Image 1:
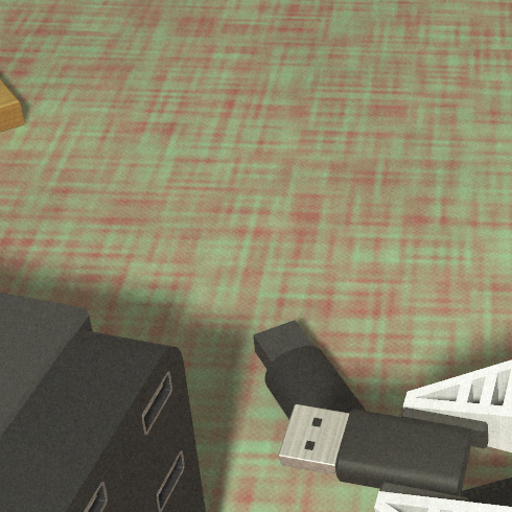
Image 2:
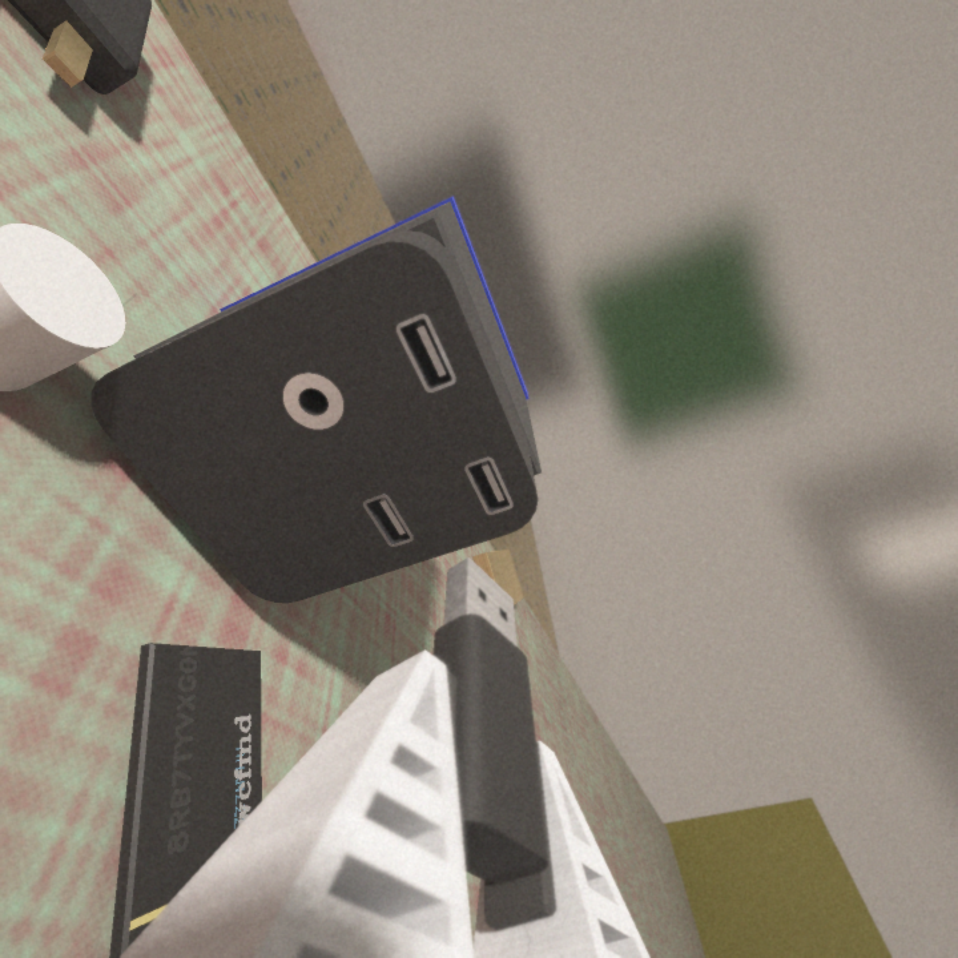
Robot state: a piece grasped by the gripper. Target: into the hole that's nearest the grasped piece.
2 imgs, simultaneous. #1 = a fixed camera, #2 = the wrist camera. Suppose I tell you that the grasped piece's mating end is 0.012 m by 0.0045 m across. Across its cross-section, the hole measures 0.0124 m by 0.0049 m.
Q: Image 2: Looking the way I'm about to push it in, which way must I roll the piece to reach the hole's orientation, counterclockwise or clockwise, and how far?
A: Clockwise, 16°.

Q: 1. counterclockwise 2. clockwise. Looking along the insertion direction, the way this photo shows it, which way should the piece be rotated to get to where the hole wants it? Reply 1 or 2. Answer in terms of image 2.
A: 2

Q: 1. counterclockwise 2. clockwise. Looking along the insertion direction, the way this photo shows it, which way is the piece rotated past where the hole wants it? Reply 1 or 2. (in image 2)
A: 1

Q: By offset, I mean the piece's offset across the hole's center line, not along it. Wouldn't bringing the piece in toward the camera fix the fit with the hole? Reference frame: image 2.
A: Yes

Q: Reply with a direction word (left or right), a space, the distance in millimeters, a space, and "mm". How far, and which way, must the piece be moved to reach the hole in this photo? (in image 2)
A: right 2 mm
